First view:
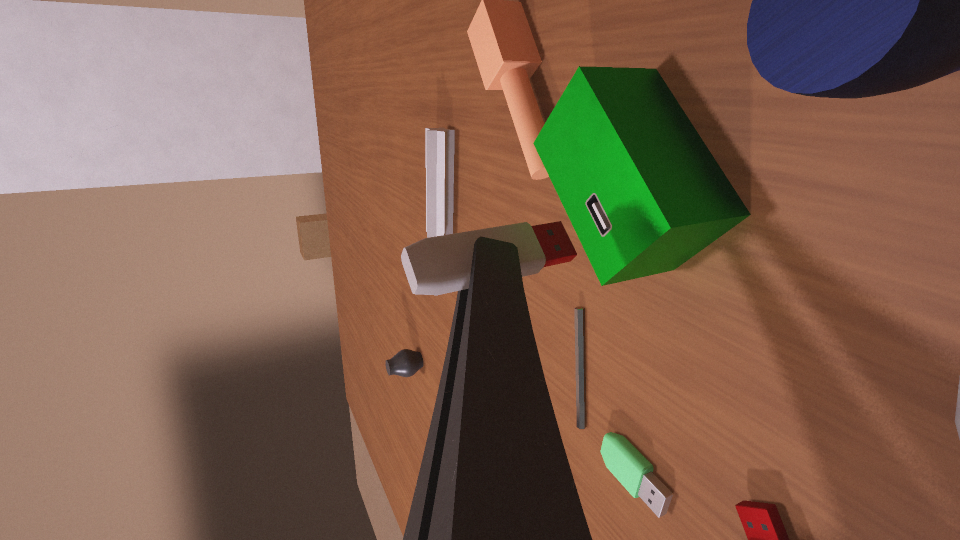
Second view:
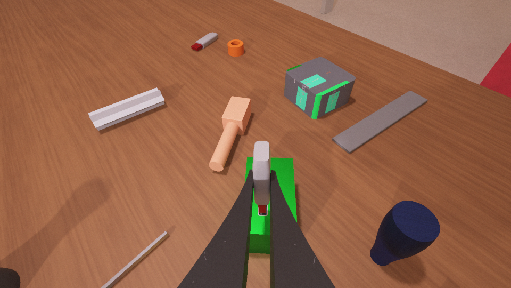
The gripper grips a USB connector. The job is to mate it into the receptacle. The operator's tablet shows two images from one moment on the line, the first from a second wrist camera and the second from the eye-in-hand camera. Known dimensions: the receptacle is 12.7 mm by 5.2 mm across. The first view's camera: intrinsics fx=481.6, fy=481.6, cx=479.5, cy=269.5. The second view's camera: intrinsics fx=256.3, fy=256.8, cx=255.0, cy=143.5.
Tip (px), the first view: [566, 241]
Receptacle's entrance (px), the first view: [598, 214]
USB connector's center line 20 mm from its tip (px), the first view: [509, 251]
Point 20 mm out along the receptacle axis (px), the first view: [546, 221]
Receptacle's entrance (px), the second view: [262, 206]
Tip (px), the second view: [262, 203]
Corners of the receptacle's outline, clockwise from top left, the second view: [259, 197], [267, 197], [266, 215], [258, 214]
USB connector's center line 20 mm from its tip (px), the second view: [262, 186]
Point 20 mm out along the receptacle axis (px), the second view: [263, 189]
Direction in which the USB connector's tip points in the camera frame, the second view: [0.03, 0.66, 0.75]
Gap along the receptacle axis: 16.3 mm
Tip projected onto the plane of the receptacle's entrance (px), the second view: [262, 216]
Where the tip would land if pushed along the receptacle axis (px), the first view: [608, 234]
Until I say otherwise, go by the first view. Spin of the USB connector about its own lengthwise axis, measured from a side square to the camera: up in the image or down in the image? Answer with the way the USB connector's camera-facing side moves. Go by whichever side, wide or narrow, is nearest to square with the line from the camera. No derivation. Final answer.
Up
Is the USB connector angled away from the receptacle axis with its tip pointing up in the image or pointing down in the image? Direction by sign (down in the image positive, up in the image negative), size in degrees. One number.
-1.3
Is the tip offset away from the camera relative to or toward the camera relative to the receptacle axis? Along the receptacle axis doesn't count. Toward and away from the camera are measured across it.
Toward
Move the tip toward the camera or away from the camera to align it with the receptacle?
Away
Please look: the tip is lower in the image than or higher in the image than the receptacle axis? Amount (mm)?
Lower, 6.6 mm
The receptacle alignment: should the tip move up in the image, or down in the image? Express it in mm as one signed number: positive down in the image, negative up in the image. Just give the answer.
-6.6
